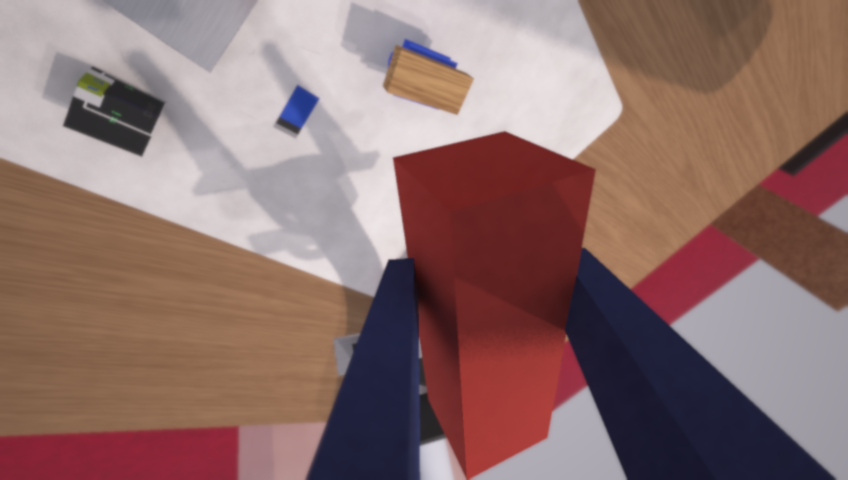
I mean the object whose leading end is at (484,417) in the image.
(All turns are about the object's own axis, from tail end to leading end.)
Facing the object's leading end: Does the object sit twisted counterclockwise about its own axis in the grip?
No
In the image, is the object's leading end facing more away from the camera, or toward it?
Away
